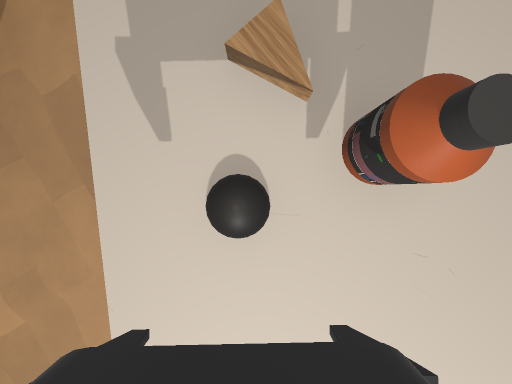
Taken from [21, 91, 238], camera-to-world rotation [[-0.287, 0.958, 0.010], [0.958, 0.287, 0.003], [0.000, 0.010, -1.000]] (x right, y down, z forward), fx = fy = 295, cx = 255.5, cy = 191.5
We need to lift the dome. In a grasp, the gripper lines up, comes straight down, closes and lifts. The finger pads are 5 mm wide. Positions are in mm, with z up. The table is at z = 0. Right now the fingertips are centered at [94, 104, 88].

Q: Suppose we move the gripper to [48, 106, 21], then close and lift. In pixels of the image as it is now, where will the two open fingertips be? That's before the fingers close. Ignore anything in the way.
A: [202, 230] and [326, 227]

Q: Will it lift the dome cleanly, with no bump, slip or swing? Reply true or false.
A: false
